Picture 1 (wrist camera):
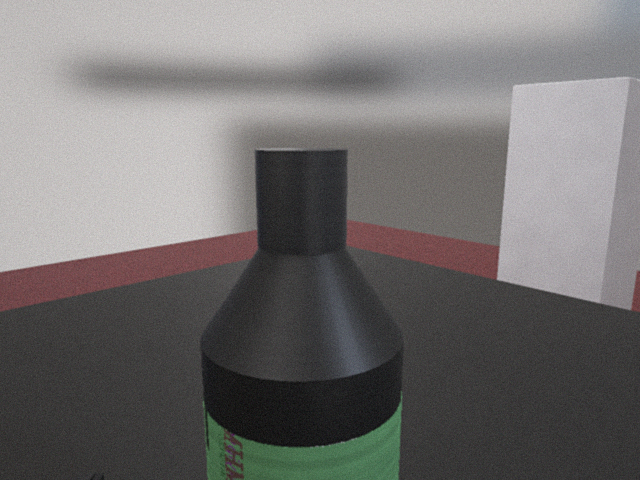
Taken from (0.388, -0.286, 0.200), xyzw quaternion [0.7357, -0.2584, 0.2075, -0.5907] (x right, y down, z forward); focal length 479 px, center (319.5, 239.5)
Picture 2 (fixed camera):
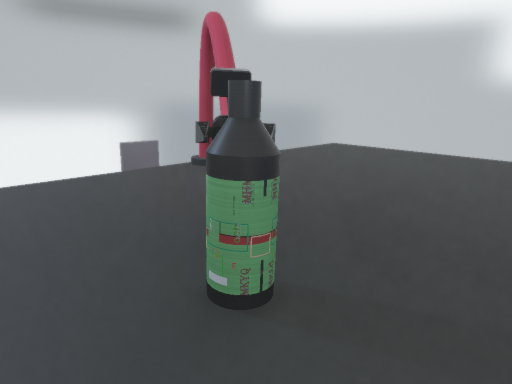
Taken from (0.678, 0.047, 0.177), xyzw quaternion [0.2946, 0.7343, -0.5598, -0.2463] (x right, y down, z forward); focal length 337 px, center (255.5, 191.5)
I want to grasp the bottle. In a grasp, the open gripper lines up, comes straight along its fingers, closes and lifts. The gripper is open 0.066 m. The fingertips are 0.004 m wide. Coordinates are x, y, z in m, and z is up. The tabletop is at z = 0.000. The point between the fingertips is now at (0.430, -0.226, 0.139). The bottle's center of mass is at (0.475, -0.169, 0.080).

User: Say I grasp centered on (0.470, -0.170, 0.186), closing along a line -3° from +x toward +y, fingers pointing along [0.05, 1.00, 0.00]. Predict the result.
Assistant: It's held firmly, and lifts cleanly.

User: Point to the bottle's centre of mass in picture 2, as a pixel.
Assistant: (242, 212)
